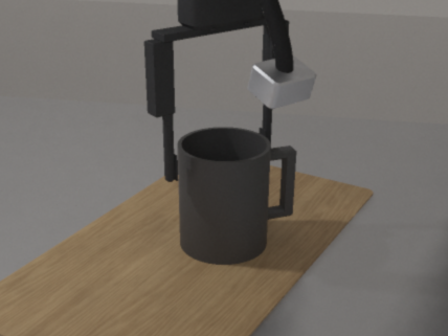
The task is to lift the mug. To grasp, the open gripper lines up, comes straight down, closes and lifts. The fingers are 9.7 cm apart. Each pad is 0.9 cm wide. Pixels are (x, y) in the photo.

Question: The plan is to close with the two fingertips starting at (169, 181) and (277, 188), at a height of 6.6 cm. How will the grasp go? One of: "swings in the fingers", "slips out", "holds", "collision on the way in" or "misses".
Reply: holds
